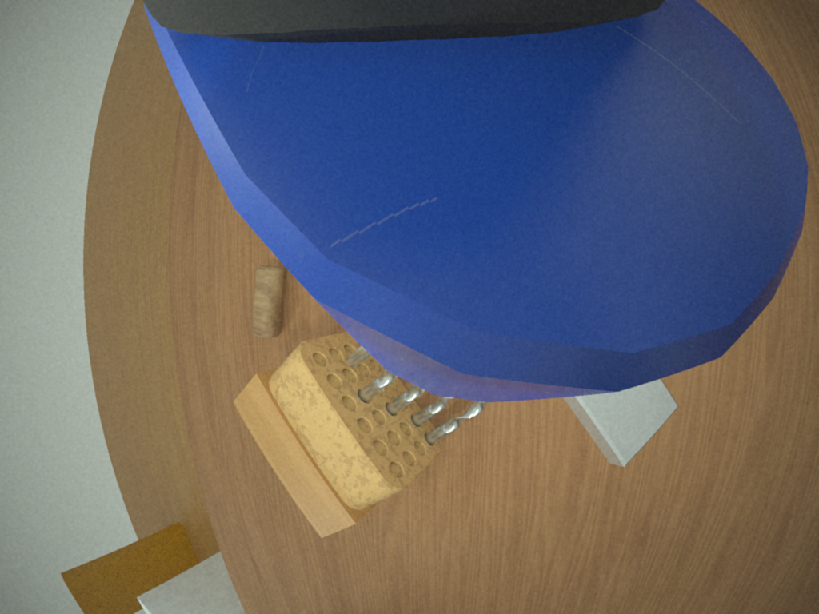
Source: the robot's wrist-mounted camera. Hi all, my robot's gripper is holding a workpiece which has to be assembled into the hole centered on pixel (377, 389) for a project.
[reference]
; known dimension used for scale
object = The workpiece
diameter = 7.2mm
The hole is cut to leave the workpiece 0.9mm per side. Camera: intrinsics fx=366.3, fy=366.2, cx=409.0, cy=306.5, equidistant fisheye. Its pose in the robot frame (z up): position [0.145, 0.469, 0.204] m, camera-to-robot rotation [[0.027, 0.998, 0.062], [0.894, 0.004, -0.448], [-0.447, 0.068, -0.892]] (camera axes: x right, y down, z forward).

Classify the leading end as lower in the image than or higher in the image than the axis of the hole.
Higher
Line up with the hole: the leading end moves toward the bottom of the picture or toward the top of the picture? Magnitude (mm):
21.5 mm down
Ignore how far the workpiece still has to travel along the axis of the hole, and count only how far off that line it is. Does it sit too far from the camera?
No.
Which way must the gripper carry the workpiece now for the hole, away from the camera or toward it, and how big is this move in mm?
Away from the camera, 9.3 mm.
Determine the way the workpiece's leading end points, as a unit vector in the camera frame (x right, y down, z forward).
[-0.66, 0.54, 0.52]
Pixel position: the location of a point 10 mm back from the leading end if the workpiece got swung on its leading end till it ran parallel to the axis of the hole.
[362, 352]
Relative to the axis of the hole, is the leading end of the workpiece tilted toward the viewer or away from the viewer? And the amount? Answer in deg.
8° away
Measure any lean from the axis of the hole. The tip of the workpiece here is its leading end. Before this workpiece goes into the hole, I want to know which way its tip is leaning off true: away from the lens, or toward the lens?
Away from the lens
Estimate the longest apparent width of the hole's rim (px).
16
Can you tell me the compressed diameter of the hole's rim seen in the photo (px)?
9
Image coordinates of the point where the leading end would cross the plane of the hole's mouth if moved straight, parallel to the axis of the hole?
[345, 366]
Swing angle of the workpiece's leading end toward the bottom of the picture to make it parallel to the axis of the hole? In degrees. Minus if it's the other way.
3
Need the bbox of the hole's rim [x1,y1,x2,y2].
[371, 382, 383, 395]
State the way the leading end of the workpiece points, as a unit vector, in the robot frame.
[0.56, -0.82, -0.13]
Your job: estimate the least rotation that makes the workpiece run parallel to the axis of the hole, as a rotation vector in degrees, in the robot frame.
[-6, -5, 5]
